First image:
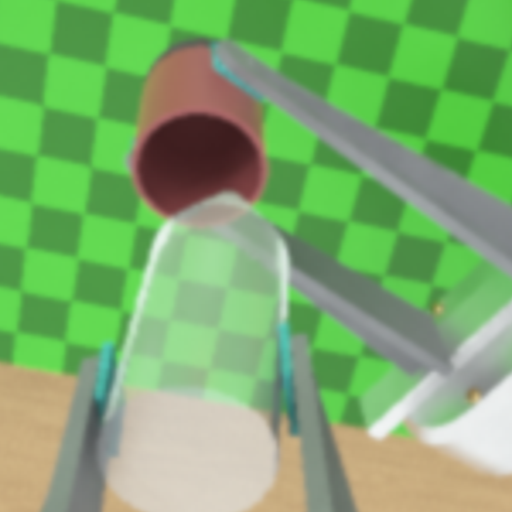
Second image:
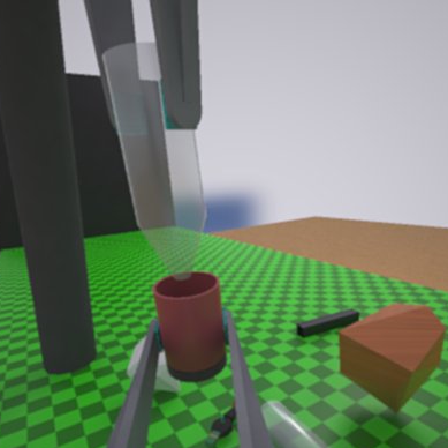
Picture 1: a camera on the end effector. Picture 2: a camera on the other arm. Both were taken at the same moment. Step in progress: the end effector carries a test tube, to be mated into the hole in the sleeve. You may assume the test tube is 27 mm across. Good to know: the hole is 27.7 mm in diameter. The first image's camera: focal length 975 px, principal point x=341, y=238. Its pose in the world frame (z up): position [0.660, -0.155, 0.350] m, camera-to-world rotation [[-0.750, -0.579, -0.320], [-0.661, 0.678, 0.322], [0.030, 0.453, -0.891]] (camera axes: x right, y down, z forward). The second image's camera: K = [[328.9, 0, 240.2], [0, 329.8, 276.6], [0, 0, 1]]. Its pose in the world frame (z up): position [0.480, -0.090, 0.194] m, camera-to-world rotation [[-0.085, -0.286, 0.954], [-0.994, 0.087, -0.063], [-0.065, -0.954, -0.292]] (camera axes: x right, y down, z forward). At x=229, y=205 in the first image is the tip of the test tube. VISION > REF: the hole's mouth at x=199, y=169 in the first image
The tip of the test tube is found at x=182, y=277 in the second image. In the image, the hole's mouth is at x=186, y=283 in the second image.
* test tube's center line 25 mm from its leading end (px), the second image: x=172, y=217
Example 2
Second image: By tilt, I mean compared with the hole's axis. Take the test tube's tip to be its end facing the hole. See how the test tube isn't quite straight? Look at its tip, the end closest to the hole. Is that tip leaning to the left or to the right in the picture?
Right
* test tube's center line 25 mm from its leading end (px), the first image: x=220, y=265
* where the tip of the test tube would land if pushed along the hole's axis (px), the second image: x=184, y=291
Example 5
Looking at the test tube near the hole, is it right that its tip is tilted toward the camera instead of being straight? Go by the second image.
Yes
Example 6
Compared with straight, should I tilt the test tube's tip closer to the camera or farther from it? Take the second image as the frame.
Farther from the camera.
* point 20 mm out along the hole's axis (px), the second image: x=180, y=241
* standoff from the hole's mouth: 6.8 mm
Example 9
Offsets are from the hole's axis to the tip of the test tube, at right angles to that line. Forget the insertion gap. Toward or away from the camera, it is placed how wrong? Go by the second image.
Too much toward the camera
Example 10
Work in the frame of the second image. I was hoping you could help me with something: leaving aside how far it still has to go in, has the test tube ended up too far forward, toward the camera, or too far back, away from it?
forward
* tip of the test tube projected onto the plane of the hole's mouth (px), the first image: x=229, y=191
